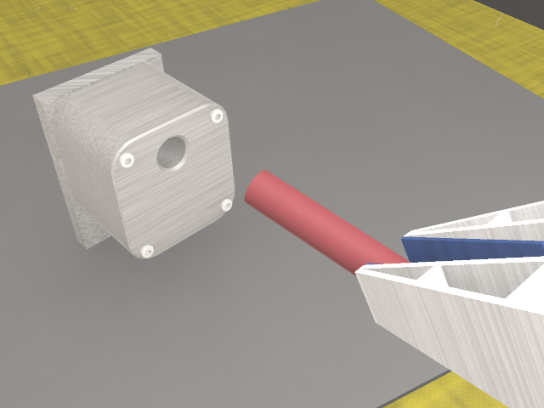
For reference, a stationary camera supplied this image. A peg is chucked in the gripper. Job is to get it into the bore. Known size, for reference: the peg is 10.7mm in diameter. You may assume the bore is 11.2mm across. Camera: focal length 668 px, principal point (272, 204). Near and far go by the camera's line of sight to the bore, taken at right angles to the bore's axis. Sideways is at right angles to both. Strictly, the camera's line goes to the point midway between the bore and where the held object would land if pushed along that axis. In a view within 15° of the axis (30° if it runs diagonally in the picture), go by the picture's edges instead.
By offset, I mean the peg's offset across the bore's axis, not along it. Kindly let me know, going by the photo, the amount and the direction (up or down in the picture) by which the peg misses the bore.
Up, 6.0 mm

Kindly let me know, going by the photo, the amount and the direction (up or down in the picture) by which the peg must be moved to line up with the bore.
Down, 6.0 mm

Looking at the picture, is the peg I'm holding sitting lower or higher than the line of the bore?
higher

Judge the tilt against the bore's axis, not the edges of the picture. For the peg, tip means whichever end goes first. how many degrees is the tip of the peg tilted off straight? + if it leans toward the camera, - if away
+17.2°

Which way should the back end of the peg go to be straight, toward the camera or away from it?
Toward the camera, by 17.2°.

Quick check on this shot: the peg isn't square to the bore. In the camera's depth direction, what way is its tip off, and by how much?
Toward the camera, 17.2°

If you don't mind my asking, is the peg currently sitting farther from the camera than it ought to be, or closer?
closer

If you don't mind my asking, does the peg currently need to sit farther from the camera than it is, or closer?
farther
